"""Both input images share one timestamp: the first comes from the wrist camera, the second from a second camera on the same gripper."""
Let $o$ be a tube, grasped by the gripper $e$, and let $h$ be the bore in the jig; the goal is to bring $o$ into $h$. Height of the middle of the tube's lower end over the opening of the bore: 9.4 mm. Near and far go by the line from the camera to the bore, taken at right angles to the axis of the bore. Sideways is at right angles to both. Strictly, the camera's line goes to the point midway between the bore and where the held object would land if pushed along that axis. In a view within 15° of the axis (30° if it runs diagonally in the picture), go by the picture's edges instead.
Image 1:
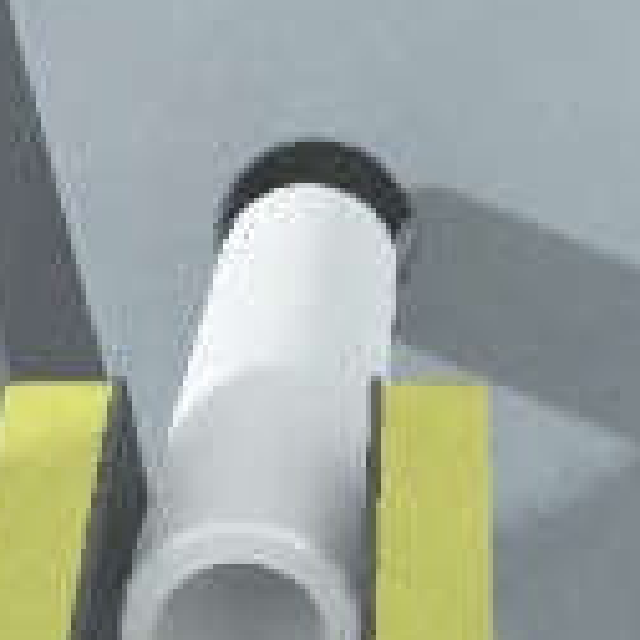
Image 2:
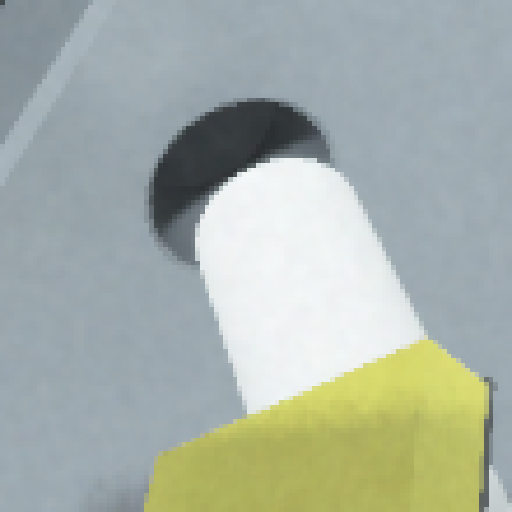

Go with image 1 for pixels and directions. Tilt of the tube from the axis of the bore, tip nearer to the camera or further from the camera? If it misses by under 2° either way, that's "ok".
nearer
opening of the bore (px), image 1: (317, 237)
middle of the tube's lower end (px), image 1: (309, 266)
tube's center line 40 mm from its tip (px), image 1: (257, 549)
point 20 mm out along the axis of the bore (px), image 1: (297, 319)
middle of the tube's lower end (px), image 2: (279, 231)
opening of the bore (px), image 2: (245, 190)
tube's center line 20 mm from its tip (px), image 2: (335, 368)
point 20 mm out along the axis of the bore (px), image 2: (312, 294)
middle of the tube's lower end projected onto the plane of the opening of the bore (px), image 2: (249, 186)
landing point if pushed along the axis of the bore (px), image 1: (317, 231)
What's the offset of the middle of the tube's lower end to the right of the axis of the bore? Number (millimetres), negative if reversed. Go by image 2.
0.5
